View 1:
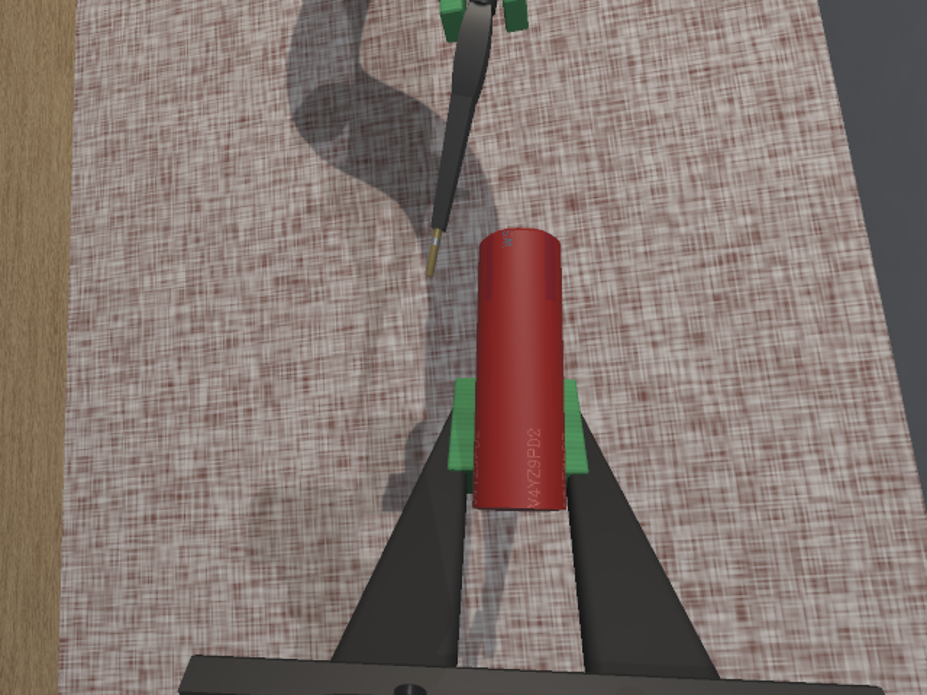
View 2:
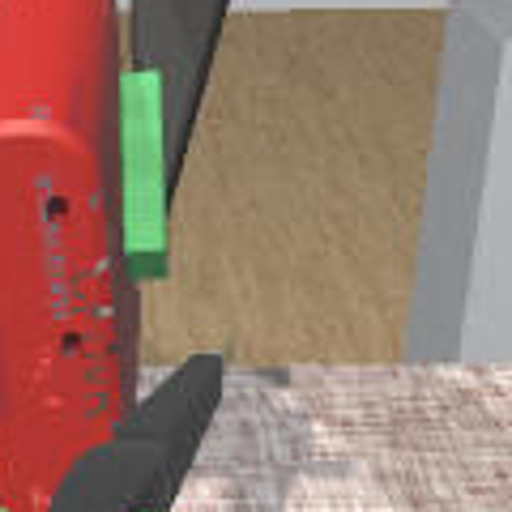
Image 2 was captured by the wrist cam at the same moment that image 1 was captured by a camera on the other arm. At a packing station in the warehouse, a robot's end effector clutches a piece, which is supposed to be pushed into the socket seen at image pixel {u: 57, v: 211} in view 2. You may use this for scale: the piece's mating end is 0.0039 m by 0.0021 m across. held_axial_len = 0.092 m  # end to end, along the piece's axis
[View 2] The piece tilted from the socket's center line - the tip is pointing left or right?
Right

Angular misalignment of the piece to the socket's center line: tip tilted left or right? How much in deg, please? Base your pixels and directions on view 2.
12° right
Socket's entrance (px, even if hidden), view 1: [502, 249]
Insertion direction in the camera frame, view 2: [0.13, -0.58, 0.80]
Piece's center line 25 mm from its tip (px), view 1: [446, 185]

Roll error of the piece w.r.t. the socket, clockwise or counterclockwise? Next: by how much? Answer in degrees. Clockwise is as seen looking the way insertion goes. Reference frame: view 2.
Can't tell exactly from this view: somewhere between 10° clockwise and 26° counterclockwise. A closer look or another angle would help.
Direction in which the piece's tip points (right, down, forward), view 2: [0.35, -0.30, 0.89]

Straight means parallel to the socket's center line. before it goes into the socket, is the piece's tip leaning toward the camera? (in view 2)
no

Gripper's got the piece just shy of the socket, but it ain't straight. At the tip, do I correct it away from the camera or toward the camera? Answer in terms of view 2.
Toward
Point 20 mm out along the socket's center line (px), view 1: [503, 175]

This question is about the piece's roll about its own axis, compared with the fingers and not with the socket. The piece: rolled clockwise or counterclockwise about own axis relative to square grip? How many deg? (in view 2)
Can't tell exactly from this view: probably between 6° clockwise and 30° counterclockwise. I'd look again from closer, or from another side.
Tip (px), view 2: [227, 347]
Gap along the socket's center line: 1.6 mm
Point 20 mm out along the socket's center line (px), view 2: [46, 297]
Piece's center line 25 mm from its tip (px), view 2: [186, 405]
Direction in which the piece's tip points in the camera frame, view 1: [-0.20, 0.98, 0.04]
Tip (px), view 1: [429, 276]

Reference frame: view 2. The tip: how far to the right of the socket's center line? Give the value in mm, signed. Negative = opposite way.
21.6

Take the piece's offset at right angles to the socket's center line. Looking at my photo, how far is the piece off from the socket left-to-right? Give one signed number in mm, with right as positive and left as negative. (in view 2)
+21.6 mm
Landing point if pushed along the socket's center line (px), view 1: [428, 281]

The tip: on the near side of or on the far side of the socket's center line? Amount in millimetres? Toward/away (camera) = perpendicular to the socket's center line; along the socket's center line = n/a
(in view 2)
17.8 mm to the far side

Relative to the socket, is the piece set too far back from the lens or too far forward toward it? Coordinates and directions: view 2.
Too far back from the lens, 17.8 mm.
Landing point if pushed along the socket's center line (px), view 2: [227, 340]

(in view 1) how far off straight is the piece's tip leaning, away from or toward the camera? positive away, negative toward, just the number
+19°

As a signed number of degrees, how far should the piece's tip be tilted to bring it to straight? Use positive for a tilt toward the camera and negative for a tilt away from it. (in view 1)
+19°

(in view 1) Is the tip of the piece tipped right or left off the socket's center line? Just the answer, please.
Left
